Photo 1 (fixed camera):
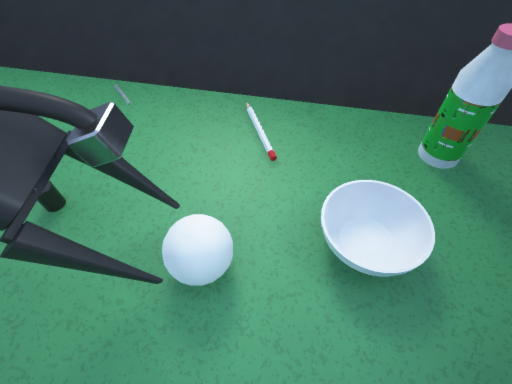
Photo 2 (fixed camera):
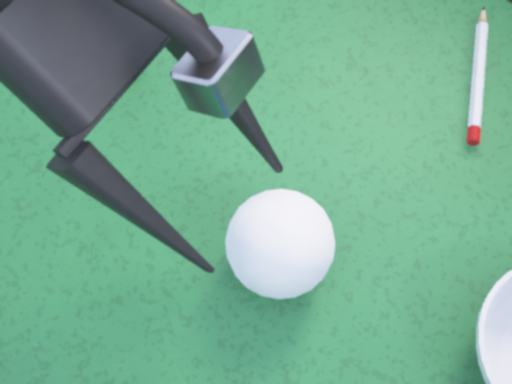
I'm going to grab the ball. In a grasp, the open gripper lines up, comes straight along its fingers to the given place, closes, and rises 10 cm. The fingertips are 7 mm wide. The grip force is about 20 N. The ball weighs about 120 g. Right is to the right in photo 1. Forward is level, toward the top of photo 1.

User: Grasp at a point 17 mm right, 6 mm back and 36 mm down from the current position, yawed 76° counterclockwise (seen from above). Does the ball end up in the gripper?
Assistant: Yes
